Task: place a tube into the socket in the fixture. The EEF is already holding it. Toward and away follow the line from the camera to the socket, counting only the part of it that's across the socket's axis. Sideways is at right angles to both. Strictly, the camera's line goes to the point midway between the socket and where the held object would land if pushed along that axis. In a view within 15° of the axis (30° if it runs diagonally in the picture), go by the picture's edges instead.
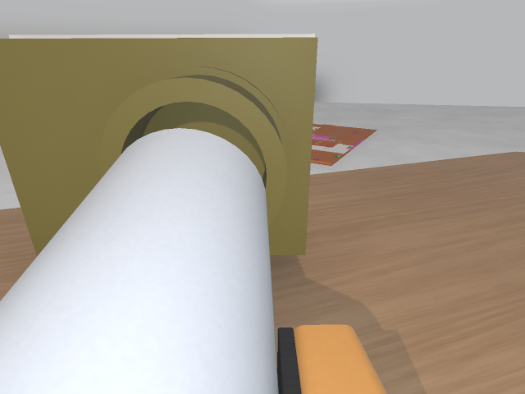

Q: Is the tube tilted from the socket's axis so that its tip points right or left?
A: left

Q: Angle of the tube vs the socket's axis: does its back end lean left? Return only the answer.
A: no

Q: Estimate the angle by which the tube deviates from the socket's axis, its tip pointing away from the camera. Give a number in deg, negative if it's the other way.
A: -7

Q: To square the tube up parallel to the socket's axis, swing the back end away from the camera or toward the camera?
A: toward

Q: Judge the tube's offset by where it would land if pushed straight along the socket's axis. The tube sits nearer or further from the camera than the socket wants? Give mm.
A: Further, 3 mm.
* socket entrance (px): [193, 177]
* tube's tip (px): [189, 201]
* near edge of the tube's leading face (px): [224, 139]
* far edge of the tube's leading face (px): [161, 251]
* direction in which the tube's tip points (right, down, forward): [-0.02, -0.53, 0.85]
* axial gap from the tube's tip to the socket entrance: 7 mm
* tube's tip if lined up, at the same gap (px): [188, 186]
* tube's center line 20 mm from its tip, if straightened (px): [167, 245]
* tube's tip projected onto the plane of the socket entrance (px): [194, 191]
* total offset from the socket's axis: 4 mm
